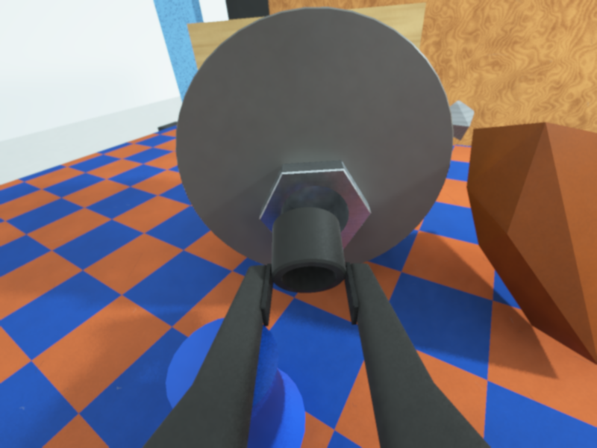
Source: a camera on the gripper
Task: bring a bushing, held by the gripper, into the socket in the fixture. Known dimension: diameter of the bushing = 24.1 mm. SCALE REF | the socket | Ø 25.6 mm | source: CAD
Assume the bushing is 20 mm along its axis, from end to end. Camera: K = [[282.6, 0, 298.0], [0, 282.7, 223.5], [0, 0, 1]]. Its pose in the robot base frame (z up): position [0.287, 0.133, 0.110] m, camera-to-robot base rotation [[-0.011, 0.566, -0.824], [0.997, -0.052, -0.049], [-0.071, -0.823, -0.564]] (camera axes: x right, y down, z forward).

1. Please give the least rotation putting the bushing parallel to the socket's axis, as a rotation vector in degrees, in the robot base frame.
[0, -19, -1]
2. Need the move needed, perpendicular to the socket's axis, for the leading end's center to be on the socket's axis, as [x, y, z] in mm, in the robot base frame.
[0.0, 3.4, 1.2]
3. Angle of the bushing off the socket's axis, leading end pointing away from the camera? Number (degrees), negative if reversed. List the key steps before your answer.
If it were straight, the bushing would be seen about 35° from end-on
It's seen about 55° from end-on
Its tail end leans 55 - 35 = 20° further from the camera, so its leading end points nearer to the camera
Final answer: -20
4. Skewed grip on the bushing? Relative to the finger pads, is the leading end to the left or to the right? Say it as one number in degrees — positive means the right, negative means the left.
-2
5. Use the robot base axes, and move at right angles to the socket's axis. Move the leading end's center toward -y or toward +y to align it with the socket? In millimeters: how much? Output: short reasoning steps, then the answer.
Move to the right ≈ 3.4 mm, along [0.00, 1.00, -0.01]
Move further from the camera ≈ -1.2 mm, along [0.00, -0.01, -1.00]
y: 3.4 × 1.0 + -1.2 × -0.01 = 3.4 mm
Final answer: 3.4 mm +y
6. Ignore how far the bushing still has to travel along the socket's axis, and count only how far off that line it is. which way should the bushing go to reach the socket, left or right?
right
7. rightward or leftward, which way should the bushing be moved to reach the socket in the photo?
rightward
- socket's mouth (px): (314, 216)
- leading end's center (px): (305, 228)
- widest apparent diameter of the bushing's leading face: 67 px
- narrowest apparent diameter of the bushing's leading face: 38 px
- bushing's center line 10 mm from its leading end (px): (307, 252)
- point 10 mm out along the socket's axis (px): (315, 232)
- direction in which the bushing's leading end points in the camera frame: [-0.03, -0.81, 0.59]
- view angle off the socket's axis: 33 degrees
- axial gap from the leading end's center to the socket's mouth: 5.8 mm
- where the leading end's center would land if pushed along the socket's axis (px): (305, 219)
